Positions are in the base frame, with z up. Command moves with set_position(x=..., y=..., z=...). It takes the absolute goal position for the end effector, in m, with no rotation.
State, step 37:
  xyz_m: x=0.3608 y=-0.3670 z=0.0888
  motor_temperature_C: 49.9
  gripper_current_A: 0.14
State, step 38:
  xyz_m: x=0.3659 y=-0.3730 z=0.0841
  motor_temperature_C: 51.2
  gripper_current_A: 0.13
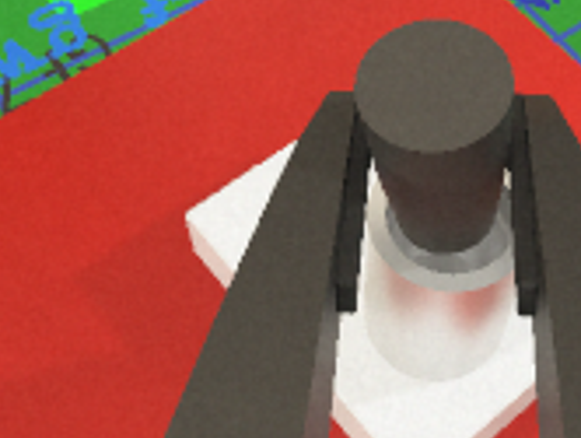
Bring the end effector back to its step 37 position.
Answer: set_position(x=0.3608, y=-0.3670, z=0.0888)
